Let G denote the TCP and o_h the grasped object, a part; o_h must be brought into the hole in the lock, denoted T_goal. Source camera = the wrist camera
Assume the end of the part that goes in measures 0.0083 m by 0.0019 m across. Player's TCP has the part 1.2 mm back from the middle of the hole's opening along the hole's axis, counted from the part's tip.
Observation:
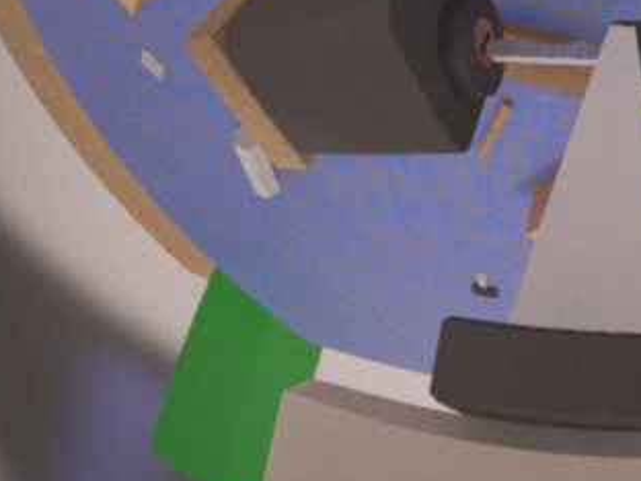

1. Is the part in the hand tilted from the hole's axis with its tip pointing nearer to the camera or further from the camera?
Nearer

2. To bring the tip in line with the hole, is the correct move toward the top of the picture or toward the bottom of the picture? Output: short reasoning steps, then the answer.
Tip at (487, 48), hole at (485, 42)
Gap along the axis ≈ 1.2 mm
Pushed straight in, it lands at (483, 48)
Its miss has a component of 5.4 px toward the bottom of the picture
Scale that way ≈ 3.55 px/mm
Offset = 5.4 / 3.55 = 1.5 mm
Final answer: Up

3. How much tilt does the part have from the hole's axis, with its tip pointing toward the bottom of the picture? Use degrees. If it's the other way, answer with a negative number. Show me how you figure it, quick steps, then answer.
Tip at (487, 48)
30 mm back along its center line: (593, 51)
If it were straight, that would be at (591, 37)
The difference has a component of 15.0 px toward the bottom of the picture
At about 3.72 px/mm, that's 15.0 / 3.72 = 4.0 mm
Its rear end leans asin(4.0 / 30) = 8° that way, so its tip points toward the top of the picture
Final answer: -8

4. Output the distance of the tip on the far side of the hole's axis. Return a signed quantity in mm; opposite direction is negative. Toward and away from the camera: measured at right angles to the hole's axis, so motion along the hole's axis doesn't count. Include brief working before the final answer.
Tip at (487, 48), hole at (485, 42)
Gap along the axis ≈ 1.2 mm
Pushed straight in, it lands at (483, 48)
Its miss has a component of 2.5 px nearer to the camera
Scale that way ≈ 1.38 px/mm
Offset = 2.5 / 1.38 = 1.8 mm
Final answer: -1.8

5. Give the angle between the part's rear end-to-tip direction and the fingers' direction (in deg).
90°

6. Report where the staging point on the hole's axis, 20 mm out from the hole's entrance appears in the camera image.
(552, 35)

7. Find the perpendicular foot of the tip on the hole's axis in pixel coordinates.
(489, 42)

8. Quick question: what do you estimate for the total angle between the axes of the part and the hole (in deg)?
10°
